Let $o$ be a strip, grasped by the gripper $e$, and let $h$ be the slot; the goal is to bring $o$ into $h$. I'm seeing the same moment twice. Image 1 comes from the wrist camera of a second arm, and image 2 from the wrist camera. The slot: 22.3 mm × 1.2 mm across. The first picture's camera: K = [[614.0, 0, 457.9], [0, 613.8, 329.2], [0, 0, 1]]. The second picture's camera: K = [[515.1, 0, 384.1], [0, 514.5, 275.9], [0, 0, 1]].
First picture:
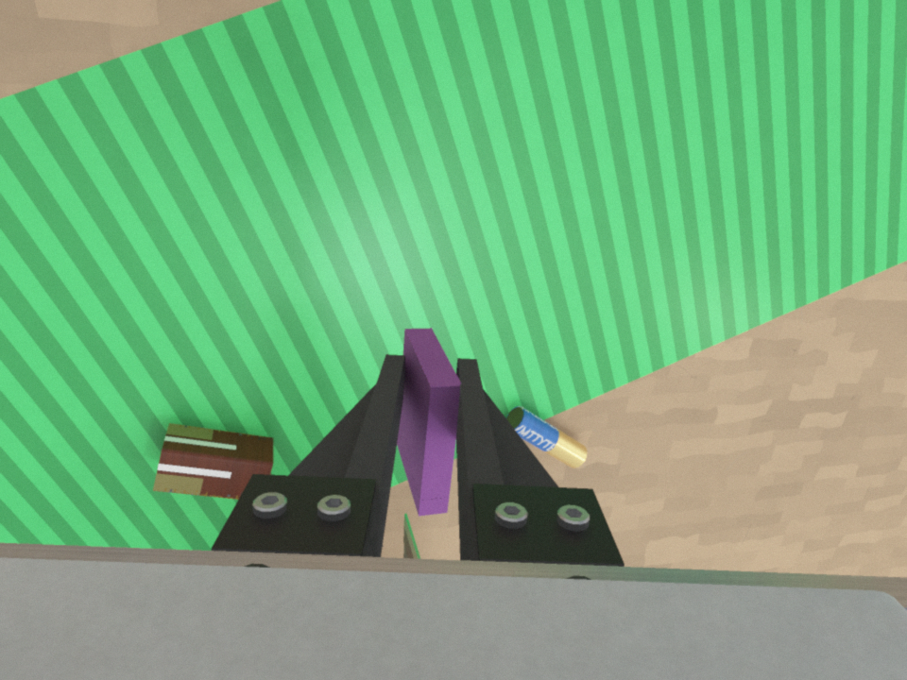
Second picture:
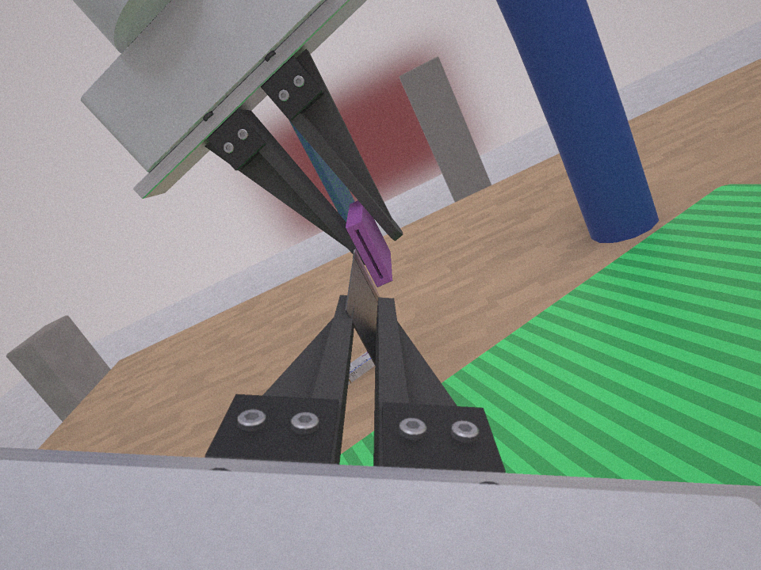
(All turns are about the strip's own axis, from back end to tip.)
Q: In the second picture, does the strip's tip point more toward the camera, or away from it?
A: Away
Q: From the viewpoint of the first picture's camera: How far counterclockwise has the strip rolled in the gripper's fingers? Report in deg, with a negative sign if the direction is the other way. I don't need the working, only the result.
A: -29
